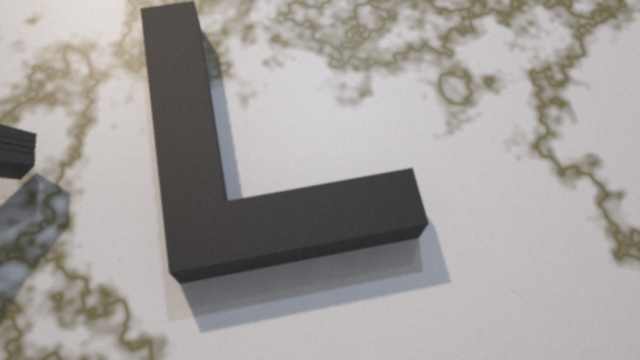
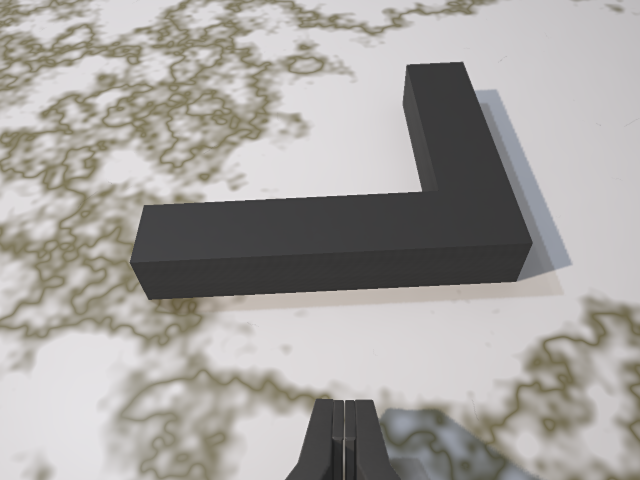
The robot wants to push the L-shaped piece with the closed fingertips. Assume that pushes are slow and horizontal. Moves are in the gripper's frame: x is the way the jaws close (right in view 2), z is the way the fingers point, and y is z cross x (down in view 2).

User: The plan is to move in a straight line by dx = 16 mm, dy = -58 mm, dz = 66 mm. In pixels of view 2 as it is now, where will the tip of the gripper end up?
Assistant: (389, 183)

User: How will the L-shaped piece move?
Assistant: It slides along with almost no turn.
